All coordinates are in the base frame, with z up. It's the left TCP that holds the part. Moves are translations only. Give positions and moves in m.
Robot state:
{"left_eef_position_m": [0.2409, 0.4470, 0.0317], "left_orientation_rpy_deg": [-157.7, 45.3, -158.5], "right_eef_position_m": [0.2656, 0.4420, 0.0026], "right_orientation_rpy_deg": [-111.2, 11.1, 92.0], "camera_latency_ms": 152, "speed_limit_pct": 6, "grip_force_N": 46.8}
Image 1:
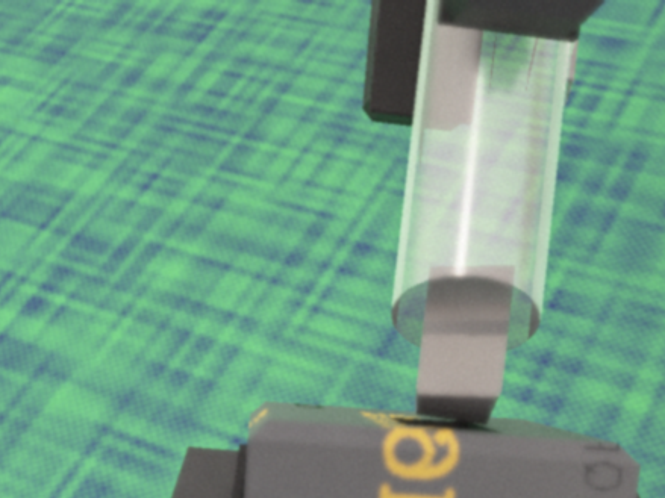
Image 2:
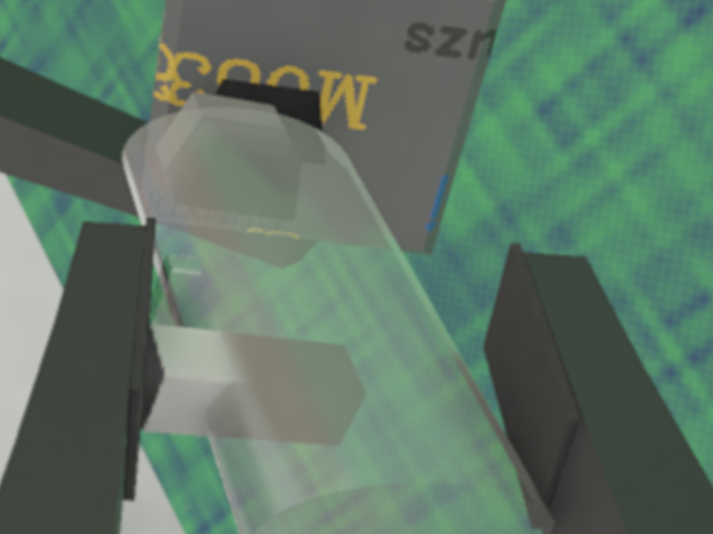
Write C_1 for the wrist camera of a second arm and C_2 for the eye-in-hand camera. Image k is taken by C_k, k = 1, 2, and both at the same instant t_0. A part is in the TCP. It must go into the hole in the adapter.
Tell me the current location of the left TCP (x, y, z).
[0.2409, 0.4470, 0.0317]
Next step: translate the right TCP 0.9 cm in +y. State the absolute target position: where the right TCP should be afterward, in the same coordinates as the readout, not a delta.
[0.2656, 0.4510, 0.0026]
